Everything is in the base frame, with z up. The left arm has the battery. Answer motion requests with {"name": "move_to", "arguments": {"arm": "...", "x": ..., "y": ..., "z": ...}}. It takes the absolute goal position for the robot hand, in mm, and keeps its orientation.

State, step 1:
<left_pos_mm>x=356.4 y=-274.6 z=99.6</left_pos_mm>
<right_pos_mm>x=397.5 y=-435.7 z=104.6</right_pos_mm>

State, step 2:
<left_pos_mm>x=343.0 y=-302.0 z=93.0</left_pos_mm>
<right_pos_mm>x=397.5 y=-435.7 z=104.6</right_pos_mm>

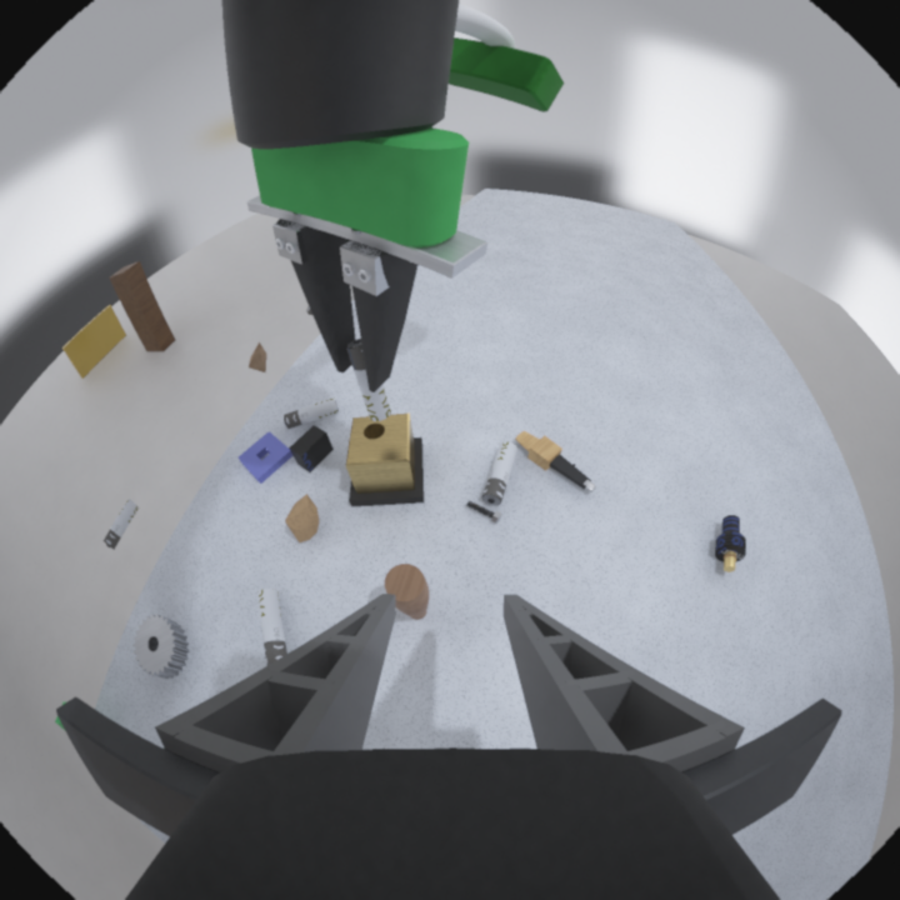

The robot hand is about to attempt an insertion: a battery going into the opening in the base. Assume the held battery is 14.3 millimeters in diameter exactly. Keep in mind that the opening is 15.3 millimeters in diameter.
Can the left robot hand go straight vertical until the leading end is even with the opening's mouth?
{"name": "move_to", "arguments": {"arm": "left", "x": 343.0, "y": -302.0, "z": 71.0}}
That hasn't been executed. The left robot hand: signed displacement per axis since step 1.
x=-13.4 y=-27.4 z=-6.6
